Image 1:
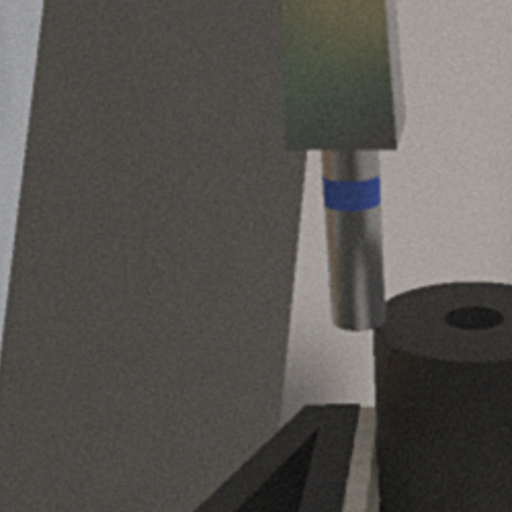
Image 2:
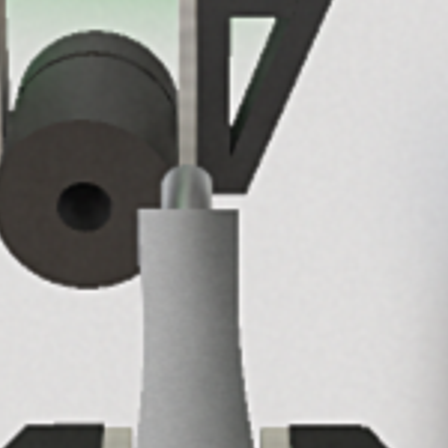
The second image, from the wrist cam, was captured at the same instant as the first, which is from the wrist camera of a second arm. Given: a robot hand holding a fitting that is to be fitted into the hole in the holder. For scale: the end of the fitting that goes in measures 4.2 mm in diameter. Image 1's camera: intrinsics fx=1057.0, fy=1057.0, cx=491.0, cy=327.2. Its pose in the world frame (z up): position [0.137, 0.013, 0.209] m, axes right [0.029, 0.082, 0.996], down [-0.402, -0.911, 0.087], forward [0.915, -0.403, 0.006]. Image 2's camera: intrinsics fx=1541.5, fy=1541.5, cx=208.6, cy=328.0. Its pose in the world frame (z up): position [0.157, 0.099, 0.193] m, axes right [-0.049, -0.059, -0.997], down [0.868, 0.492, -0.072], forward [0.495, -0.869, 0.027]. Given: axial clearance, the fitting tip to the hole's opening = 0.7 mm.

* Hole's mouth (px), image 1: [473, 317]
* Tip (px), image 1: [359, 320]
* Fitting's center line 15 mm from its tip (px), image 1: [348, 126]
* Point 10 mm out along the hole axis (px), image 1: [474, 195]
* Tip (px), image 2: [187, 186]
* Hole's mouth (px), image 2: [84, 207]
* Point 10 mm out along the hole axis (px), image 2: [77, 260]
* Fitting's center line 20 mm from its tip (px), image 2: [189, 299]
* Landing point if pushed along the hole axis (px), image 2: [187, 182]
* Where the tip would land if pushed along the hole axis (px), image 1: [359, 329]
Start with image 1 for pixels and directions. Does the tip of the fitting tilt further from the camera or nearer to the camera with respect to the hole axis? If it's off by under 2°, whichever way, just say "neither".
neither
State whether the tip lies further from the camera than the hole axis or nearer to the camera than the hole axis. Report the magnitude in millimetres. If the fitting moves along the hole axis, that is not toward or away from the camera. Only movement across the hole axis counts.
Nearer, 1.8 mm
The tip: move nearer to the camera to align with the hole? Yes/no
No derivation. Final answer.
No
